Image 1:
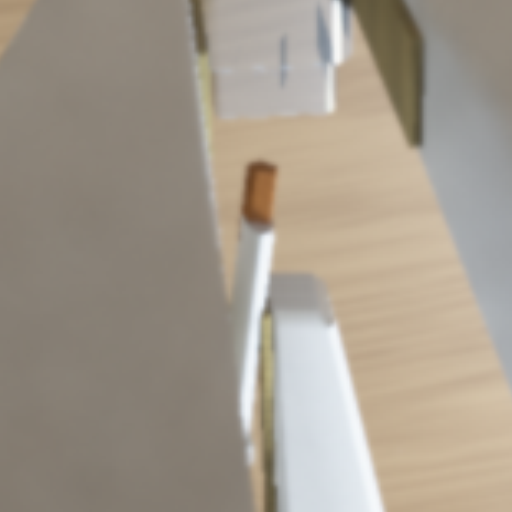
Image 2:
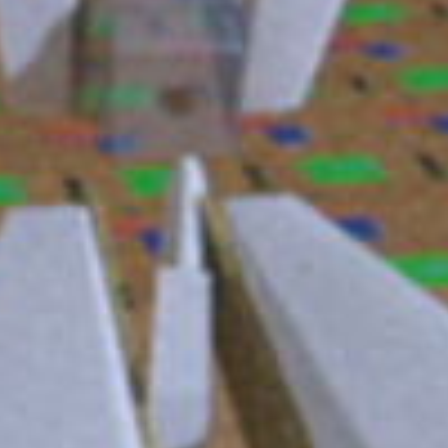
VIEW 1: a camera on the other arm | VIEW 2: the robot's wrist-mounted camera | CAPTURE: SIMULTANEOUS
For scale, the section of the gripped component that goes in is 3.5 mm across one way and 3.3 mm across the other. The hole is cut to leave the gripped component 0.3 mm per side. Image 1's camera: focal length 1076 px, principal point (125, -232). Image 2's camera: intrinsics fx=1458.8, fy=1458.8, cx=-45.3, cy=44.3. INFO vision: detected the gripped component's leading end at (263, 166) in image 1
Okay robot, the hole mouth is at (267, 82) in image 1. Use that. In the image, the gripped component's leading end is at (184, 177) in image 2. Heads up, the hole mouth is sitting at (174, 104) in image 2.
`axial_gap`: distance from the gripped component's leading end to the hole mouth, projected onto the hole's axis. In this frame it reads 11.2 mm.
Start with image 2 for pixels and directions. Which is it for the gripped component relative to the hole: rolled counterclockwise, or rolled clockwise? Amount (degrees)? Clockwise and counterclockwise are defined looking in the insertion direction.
Can't tell exactly from this view: probably between 16 degrees clockwise and 19 degrees counterclockwise. A closer look or another angle would help.
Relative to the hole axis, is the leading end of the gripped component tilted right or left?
Right
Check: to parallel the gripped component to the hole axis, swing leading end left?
Yes
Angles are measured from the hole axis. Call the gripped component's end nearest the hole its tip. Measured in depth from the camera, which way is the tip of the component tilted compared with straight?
Away from the camera
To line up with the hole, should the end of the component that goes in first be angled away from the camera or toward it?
toward
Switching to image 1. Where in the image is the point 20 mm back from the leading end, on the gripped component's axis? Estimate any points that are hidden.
(242, 342)
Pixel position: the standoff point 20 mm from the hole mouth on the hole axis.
(270, 237)
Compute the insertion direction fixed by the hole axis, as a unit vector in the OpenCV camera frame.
[-0.06, -0.95, -0.30]
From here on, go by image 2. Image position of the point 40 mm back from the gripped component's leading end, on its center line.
(174, 392)
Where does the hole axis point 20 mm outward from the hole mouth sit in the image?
(206, 230)
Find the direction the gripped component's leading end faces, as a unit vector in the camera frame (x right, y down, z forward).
[0.17, -0.26, 0.95]
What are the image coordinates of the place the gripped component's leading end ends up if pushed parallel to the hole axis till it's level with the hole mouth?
(168, 111)
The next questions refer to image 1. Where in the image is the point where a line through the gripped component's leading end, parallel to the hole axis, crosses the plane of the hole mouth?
(261, 78)
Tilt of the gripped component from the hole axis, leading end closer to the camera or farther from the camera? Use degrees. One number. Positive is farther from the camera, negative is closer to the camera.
16
